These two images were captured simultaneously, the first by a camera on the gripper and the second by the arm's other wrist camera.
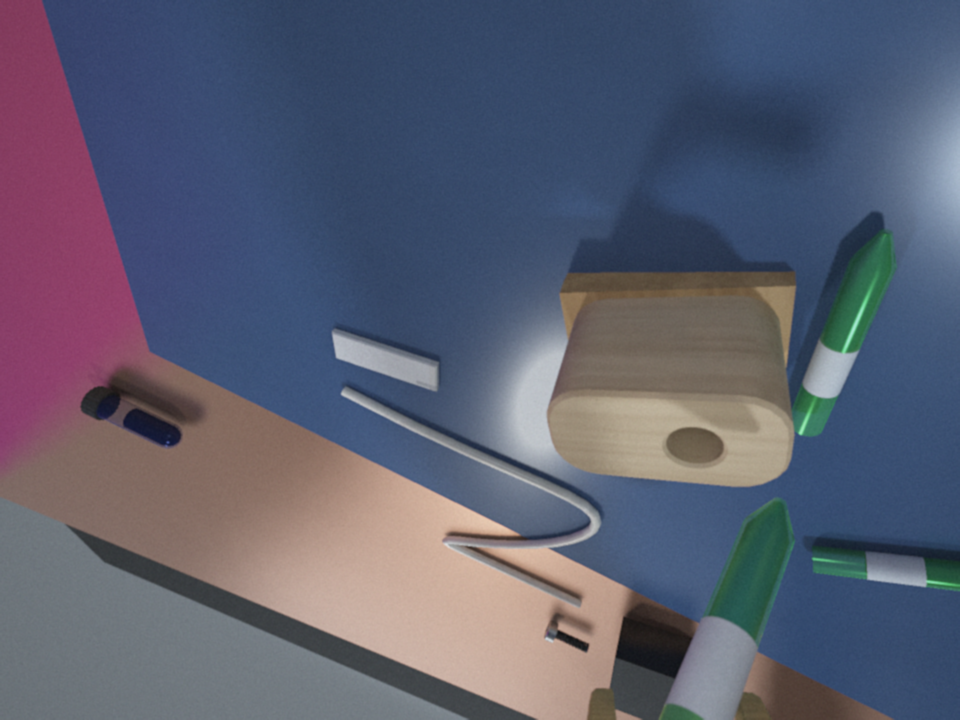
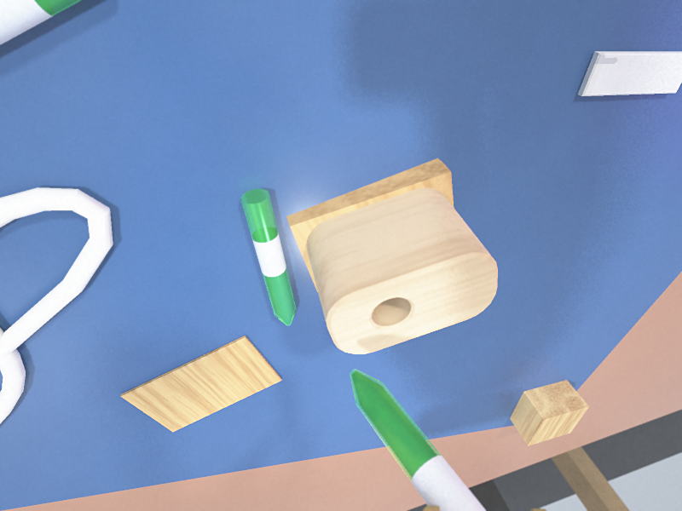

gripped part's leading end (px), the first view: [779, 501]
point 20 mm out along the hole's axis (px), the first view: [691, 518]

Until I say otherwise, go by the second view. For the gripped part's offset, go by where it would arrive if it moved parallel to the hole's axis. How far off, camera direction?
1.1 mm too far from the camera.

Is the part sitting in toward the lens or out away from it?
out
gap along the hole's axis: 14.4 mm
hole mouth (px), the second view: [392, 314]
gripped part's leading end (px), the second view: [353, 371]
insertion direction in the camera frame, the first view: [0.30, -0.64, 0.71]
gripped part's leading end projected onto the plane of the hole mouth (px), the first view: [774, 449]
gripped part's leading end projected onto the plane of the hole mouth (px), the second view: [342, 334]

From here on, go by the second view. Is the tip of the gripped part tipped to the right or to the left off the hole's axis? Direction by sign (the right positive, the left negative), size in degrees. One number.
-18

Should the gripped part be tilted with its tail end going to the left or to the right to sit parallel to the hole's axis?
left
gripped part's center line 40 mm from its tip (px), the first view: [714, 671]
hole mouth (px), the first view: [694, 448]
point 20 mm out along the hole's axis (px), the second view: [414, 365]

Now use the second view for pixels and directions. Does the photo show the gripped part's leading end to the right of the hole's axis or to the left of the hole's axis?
left

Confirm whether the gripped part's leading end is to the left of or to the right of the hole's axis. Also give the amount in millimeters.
left, 17.2 mm

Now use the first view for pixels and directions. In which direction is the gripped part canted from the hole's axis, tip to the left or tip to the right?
right
